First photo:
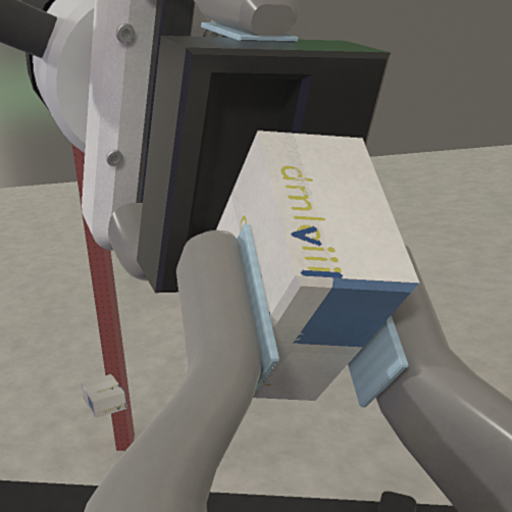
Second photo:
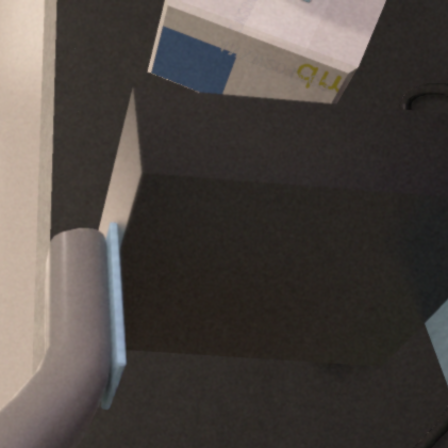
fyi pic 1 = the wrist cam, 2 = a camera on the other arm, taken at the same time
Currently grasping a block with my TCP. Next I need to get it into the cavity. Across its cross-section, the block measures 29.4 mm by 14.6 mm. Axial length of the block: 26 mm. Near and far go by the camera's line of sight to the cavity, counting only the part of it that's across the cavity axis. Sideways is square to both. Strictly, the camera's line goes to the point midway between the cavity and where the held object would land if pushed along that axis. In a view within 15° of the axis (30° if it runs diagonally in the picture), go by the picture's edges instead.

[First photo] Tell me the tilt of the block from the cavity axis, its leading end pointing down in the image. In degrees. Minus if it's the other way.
-26
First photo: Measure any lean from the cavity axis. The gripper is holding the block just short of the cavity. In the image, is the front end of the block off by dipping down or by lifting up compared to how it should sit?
up
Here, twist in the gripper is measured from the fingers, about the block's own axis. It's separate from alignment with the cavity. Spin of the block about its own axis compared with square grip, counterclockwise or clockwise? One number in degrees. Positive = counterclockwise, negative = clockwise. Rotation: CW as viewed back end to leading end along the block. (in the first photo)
0
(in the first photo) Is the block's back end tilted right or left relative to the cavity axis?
Left
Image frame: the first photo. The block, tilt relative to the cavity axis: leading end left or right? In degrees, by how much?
Right, 8°
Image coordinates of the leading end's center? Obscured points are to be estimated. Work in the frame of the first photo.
x=272, y=204
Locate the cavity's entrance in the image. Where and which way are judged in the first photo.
x=245, y=167
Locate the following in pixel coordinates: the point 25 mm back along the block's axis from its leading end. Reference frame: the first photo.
x=307, y=342
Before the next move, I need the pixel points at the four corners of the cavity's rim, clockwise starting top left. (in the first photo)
x=216, y=79, x=305, y=80, x=270, y=244, x=191, y=246
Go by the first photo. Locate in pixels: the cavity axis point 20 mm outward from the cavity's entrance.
x=295, y=207
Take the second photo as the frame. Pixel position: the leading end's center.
x=241, y=72
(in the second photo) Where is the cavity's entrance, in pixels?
x=254, y=174
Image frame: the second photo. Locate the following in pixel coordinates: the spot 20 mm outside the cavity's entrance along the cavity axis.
x=233, y=85
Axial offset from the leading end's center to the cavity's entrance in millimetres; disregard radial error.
18.7 mm
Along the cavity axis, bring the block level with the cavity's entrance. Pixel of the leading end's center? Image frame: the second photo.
x=262, y=157
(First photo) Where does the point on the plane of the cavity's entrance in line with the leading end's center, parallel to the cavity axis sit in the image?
x=228, y=167
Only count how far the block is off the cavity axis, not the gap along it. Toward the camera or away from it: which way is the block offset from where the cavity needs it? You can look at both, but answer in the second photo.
Toward
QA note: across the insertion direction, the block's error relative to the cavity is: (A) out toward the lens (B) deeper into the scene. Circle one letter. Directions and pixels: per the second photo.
A
